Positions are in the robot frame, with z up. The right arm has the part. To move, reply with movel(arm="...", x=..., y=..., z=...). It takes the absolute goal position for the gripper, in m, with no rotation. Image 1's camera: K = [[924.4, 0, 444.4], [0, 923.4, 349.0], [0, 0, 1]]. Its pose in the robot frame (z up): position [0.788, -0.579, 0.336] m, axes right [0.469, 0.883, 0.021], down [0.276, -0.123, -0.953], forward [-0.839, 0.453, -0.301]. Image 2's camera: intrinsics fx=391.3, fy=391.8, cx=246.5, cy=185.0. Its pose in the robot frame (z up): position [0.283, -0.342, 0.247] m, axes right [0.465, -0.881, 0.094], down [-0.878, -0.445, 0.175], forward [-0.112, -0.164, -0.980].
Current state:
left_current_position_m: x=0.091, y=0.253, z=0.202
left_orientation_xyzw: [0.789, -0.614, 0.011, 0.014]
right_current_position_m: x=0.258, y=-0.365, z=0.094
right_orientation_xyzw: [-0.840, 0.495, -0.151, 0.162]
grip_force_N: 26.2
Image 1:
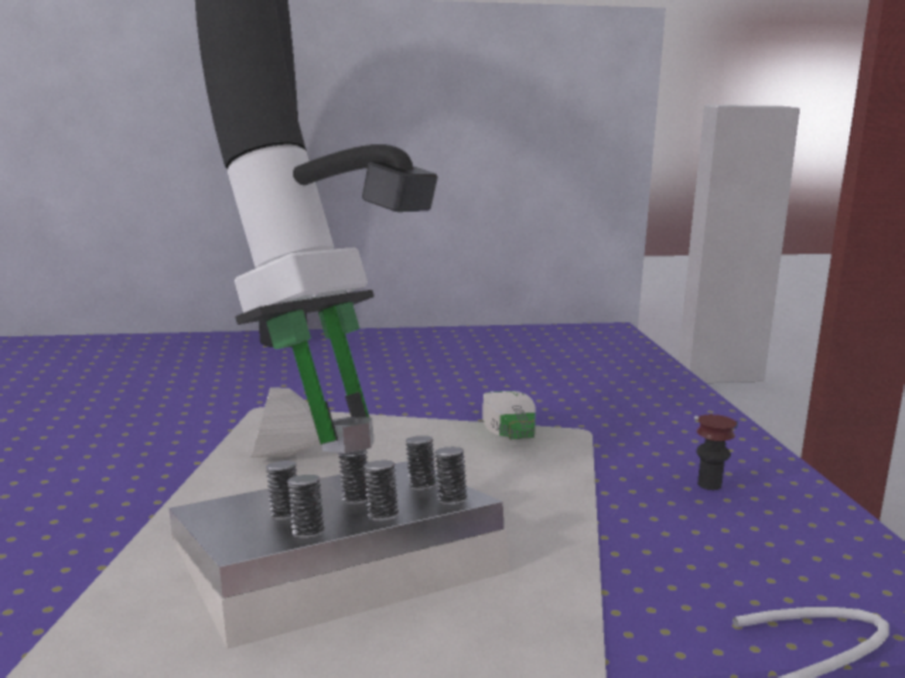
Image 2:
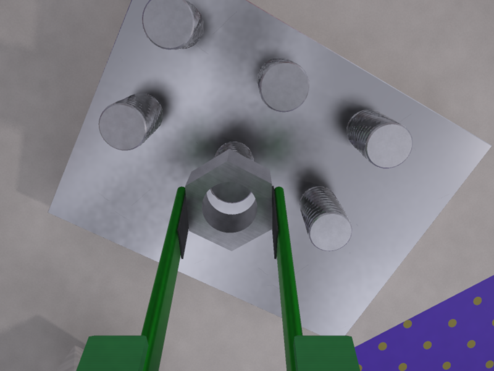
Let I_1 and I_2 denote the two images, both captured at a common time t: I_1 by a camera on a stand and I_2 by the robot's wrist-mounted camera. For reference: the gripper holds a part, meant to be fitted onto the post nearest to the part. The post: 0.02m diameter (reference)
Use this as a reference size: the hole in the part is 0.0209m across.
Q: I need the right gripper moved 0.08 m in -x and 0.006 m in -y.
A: movel(arm="right", x=0.178, y=-0.371, z=0.094)
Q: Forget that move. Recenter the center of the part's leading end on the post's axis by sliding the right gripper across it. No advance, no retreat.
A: movel(arm="right", x=0.261, y=-0.364, z=0.095)
